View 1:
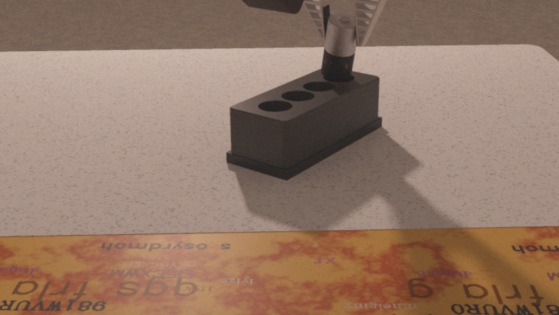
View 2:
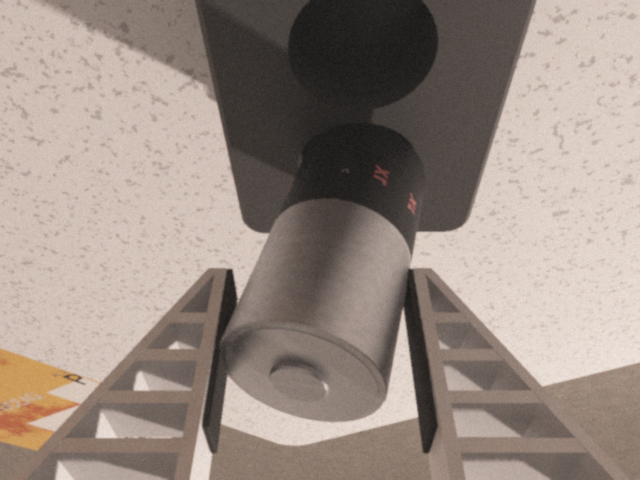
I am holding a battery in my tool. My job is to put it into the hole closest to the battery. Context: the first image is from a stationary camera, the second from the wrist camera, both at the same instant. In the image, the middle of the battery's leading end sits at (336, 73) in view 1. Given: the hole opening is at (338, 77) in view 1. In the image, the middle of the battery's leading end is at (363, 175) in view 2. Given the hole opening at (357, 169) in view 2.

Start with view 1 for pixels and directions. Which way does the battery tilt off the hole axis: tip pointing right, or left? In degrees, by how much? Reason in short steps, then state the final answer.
Tip at (336, 73)
50 mm back along its center line: (344, 20)
If it were straight, that would be at (337, 14)
The difference has a component of 7.3 px right
At about 1.24 px/mm, that's 7.3 / 1.24 = 5.9 mm
Its rear end leans asin(5.9 / 50) = 7° that way, so its tip points left
Answer: left, 7 deg

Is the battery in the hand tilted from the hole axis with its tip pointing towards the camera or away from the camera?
away

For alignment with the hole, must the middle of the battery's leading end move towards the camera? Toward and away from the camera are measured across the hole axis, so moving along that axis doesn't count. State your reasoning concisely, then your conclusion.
View 1: tip at (336, 73), hole at (338, 77)
View 2: tip at (363, 175), hole at (357, 169)
Let g be the gap along the axis, d the offset away from view 1's camera, and s the offset to the right in view 1
s ≈ -2.4 mm
In view 1 it looks 3.7 mm out along the axis: 0.95 g + 0.3 d = 3.7
In view 2 it looks 1.3 mm across the axis (right is positive): 0.49 d - 0.87 s = 1.3
Solving: g = 4.4 mm, d = -1.6 mm
Answer: no
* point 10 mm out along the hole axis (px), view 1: (339, 66)
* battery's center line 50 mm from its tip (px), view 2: (300, 378)
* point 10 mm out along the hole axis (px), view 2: (358, 203)
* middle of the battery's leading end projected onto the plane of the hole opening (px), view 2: (362, 160)
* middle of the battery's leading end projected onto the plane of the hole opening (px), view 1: (336, 78)

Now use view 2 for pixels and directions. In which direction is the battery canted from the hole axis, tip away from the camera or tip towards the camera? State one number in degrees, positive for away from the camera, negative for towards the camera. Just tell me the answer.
10
